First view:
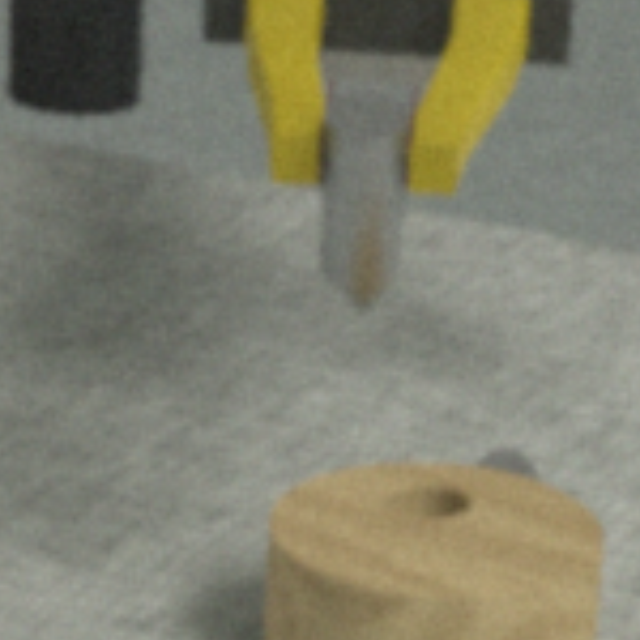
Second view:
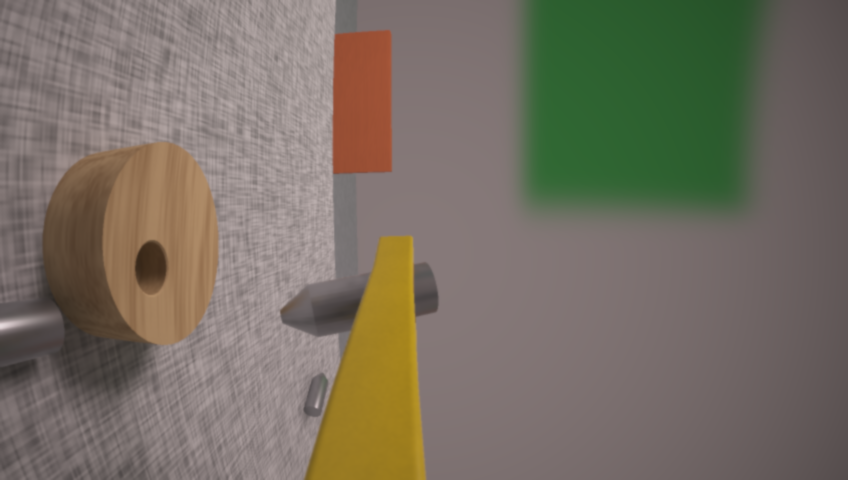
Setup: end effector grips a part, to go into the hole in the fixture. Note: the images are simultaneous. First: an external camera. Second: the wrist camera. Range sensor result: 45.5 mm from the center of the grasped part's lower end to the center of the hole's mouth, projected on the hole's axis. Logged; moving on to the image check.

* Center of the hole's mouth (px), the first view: x=429, y=500
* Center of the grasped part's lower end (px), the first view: x=360, y=302
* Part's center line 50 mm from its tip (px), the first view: x=366, y=115
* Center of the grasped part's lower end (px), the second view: x=281, y=316
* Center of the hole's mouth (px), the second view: x=152, y=268
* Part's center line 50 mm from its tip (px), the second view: x=428, y=287
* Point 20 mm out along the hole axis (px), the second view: x=199, y=269
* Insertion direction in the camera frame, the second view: [-1.00, 0.01, 0.05]
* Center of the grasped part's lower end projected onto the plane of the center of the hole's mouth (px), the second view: x=167, y=310
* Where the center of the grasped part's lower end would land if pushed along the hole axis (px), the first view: x=350, y=495

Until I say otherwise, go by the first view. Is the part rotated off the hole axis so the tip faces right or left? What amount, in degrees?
0°

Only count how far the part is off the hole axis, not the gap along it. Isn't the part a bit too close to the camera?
No

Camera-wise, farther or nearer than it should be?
Farther

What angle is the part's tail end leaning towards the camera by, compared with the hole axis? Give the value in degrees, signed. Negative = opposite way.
20

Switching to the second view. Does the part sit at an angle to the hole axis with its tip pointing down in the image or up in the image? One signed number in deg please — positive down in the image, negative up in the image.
11
